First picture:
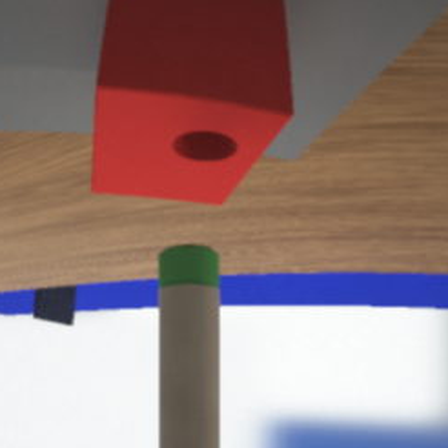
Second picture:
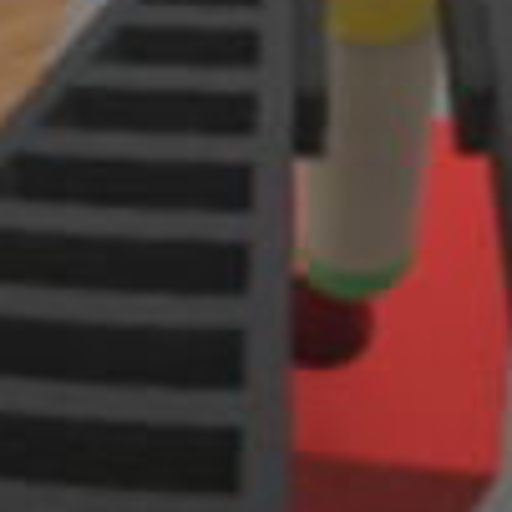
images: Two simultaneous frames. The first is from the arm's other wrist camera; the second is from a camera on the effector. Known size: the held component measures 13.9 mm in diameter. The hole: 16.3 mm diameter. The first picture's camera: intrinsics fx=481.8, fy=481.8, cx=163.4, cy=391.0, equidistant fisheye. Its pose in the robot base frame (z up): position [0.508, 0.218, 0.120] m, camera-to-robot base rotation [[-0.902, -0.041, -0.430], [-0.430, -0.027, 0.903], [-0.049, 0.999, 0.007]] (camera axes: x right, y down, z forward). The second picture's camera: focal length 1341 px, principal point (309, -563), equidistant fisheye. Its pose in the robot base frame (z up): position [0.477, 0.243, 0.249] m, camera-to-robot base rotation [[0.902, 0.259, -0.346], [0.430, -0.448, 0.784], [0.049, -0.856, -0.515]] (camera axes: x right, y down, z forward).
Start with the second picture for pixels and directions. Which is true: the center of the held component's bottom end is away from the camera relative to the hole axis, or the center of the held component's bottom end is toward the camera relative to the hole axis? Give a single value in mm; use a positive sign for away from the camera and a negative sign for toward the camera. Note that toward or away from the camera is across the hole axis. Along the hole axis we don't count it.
-1.2
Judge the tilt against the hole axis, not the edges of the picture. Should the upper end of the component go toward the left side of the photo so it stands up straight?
No
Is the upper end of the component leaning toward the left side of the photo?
Yes
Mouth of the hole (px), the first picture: (204, 147)
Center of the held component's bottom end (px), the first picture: (188, 251)
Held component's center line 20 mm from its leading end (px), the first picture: (189, 338)
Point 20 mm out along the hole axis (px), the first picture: (202, 220)
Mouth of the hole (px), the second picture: (318, 320)
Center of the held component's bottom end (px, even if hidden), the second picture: (355, 253)
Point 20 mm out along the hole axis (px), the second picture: (326, 267)
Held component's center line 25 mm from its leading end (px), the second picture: (361, 164)
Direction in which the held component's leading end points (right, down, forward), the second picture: [0.00, 0.86, 0.52]
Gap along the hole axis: 28.7 mm
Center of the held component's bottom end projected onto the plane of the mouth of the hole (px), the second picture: (339, 331)
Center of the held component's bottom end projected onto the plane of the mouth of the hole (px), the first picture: (192, 143)
